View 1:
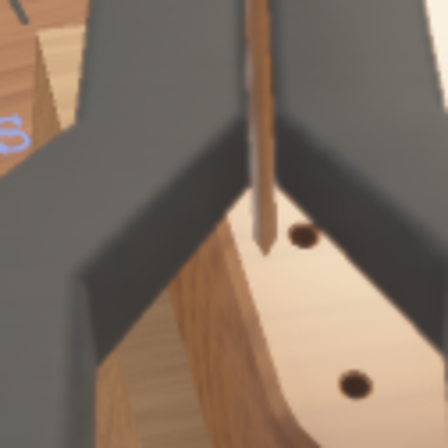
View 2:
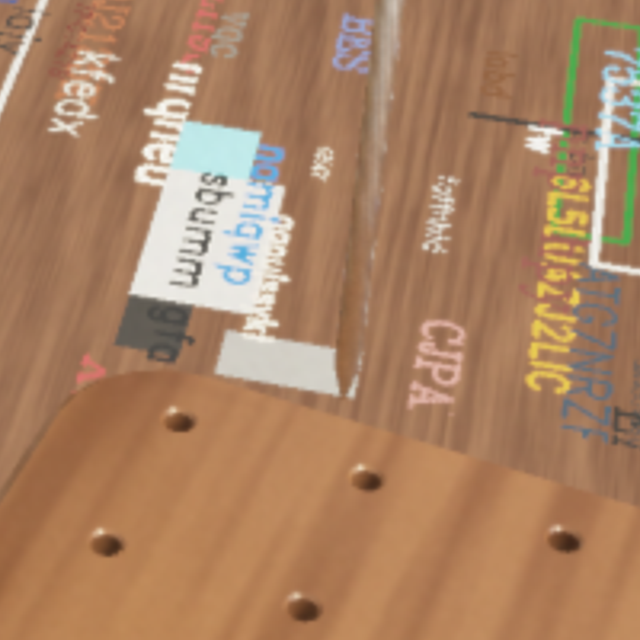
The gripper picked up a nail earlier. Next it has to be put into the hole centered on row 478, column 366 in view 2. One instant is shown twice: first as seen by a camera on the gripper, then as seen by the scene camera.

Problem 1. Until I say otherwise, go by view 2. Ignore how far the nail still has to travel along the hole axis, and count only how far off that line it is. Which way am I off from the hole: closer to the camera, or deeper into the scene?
Deeper into the scene.

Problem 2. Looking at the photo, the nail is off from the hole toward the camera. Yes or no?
No

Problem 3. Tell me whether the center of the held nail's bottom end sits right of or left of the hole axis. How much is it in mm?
Left, 3.0 mm

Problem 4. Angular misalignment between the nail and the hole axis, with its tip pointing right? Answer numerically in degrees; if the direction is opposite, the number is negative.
3

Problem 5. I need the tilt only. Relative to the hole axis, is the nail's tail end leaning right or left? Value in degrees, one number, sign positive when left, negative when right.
3

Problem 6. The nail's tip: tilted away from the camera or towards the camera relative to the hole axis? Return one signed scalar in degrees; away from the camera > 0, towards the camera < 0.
-9

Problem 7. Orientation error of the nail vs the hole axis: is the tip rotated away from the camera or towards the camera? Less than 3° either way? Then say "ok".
Towards
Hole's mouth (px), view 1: (304, 235)
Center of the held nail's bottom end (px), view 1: (265, 255)
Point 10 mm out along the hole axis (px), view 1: (317, 160)
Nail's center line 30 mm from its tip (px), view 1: (257, 41)
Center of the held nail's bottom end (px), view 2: (343, 399)
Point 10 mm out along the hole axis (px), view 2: (384, 384)
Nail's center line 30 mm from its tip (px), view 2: (383, 60)
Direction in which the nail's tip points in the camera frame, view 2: [-0.01, 0.84, 0.54]
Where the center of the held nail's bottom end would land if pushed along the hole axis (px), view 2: (338, 427)
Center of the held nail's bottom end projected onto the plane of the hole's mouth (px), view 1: (262, 278)

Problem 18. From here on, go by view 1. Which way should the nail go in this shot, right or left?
It should go right.

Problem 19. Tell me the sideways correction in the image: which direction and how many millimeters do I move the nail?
Right, 3.0 mm
